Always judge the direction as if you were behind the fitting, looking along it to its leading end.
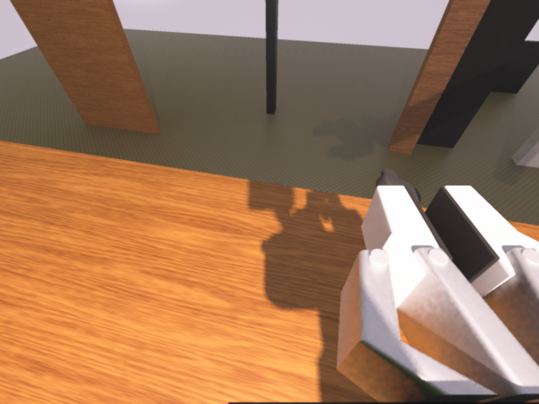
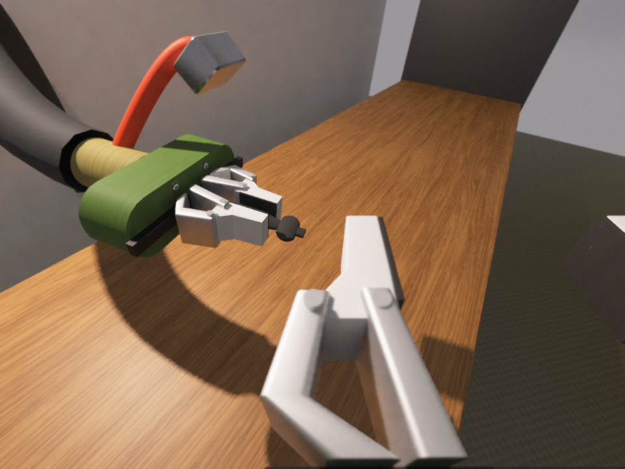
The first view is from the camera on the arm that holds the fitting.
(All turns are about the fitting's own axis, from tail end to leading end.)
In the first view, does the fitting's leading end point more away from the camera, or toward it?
away

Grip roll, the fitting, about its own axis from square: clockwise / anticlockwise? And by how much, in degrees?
25 degrees clockwise

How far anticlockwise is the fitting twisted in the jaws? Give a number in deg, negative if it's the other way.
-25
